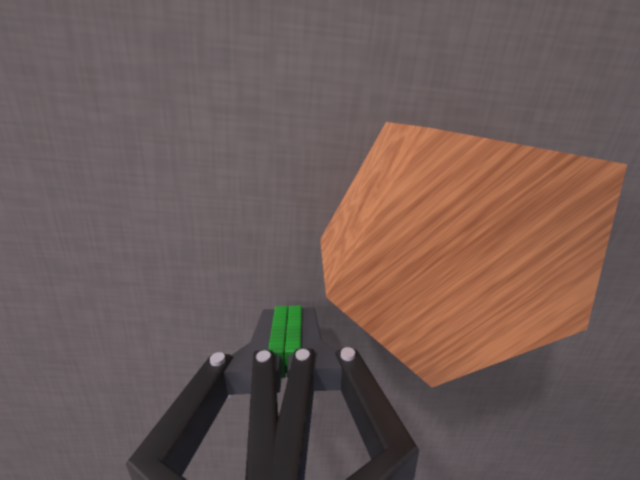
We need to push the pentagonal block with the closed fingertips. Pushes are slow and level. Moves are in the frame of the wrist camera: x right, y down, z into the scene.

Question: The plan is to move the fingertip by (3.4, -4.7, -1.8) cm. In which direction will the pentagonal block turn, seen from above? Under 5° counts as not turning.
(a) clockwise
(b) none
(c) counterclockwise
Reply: a

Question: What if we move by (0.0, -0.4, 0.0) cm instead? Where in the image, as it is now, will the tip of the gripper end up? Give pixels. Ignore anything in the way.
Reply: (289, 308)
